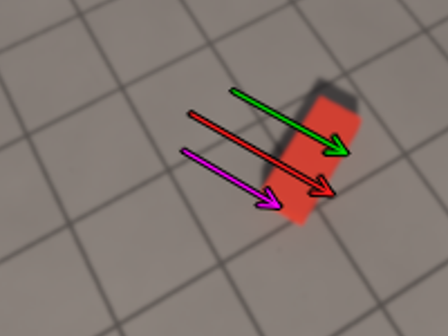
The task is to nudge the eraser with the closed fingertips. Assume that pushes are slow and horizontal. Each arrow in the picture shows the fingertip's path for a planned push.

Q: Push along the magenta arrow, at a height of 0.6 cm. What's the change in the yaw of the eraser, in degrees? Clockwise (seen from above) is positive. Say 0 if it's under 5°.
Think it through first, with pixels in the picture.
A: The push goes from (183, 150) to (278, 206).
In the picture, it goes mostly right.
The center of mass is at (311, 159).
The push's line passes below the center of mass.
Pushing right, below the center of mass, turns it counterclockwise.
Answer: -27
